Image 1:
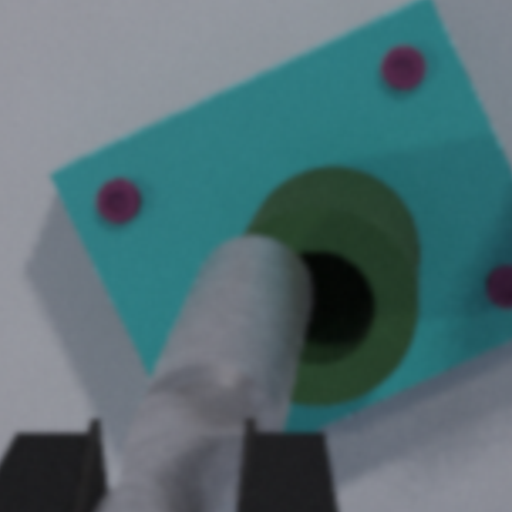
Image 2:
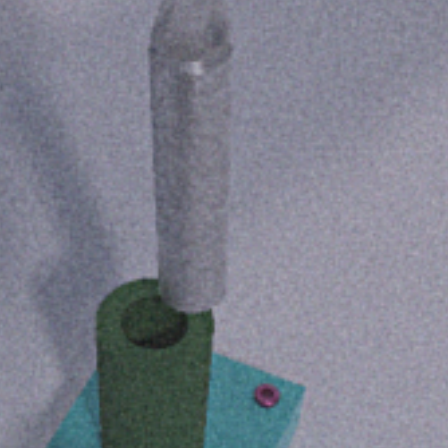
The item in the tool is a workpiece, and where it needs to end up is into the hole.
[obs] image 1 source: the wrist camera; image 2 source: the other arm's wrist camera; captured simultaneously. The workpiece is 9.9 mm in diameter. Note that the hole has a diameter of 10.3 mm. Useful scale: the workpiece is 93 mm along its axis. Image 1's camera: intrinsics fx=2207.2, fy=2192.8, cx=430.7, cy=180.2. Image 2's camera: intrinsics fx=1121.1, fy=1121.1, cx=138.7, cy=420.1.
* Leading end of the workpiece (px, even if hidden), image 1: (254, 290)
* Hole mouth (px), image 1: (317, 307)
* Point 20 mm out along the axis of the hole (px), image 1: (304, 352)
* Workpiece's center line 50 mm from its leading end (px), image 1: (192, 478)
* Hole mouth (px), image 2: (154, 322)
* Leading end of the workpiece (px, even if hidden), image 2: (192, 292)
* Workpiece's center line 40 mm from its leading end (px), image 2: (190, 54)
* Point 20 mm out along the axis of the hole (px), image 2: (156, 227)
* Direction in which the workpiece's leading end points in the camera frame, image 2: [0.04, 0.61, 0.79]
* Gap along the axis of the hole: 5.4 mm
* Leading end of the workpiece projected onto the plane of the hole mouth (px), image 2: (191, 315)
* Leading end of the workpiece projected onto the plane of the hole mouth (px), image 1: (259, 279)

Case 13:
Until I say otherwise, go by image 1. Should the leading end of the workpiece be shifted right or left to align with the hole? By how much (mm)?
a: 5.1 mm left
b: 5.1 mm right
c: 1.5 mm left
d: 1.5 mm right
b

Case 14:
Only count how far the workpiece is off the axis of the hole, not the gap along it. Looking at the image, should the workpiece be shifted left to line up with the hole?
No

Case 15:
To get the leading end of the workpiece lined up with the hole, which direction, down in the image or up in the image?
Down

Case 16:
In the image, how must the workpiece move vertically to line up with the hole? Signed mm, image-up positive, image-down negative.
-2.5 mm

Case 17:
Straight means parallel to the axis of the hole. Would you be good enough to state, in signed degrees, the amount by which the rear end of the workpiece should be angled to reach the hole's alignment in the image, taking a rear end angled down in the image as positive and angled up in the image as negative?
-4°

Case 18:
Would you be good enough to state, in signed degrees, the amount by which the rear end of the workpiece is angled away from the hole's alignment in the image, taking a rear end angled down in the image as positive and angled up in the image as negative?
+4°
